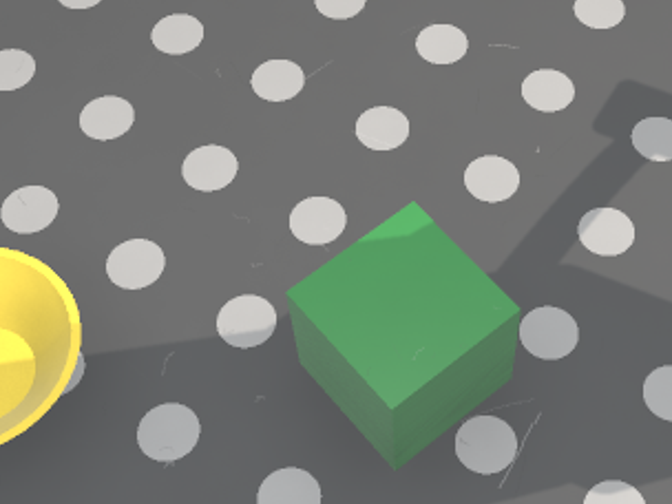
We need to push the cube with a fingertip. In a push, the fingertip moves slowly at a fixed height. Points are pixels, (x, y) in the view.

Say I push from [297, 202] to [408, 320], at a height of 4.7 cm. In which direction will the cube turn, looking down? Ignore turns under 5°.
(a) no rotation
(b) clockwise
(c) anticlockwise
a
